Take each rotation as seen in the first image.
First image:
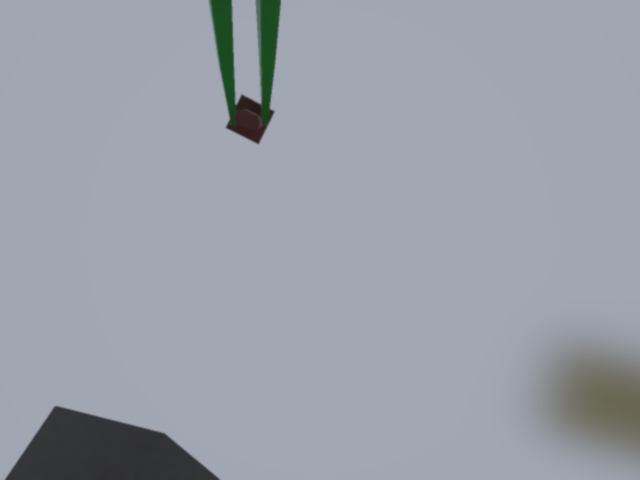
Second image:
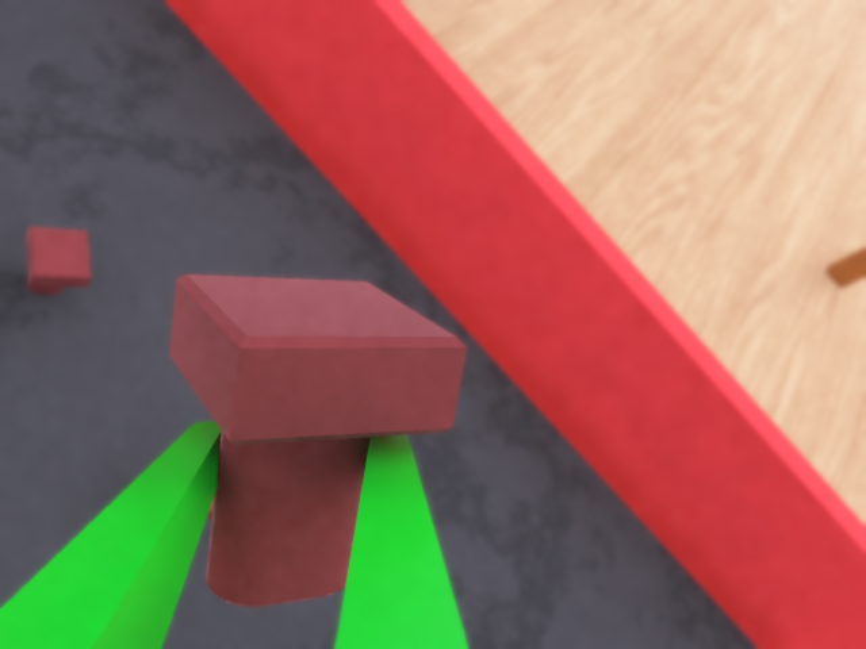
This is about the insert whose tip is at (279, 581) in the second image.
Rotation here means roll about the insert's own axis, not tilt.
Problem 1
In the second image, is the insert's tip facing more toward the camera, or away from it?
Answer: Away
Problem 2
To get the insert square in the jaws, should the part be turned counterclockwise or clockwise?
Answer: Counterclockwise
